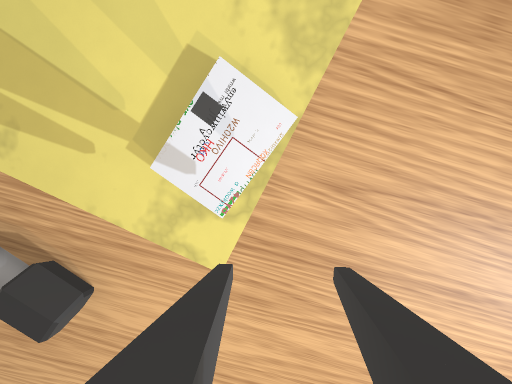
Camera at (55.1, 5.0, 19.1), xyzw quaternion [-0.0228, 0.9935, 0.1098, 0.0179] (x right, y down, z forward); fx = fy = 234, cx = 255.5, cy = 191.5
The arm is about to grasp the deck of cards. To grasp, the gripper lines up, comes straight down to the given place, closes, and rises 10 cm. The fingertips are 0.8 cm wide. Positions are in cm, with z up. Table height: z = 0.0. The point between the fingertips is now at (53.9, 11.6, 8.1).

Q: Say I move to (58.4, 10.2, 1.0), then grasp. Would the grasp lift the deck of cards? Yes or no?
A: No

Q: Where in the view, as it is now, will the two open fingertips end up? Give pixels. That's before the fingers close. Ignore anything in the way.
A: (189, 203) and (253, 205)

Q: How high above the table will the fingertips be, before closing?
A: 1.0 cm

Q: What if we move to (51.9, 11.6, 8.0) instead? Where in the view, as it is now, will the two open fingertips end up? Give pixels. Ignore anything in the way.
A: (269, 271) and (370, 274)

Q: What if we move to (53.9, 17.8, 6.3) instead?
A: (234, 341) and (314, 345)

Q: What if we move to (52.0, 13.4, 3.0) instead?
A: (266, 256) and (336, 257)

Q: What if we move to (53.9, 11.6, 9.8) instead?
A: (227, 291) and (344, 295)
